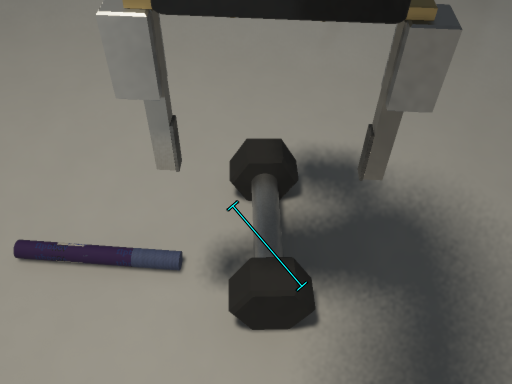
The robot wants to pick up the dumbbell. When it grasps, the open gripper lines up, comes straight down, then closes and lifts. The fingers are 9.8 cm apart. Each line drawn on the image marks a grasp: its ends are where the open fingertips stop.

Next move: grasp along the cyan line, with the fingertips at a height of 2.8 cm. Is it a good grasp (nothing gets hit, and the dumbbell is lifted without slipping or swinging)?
No.
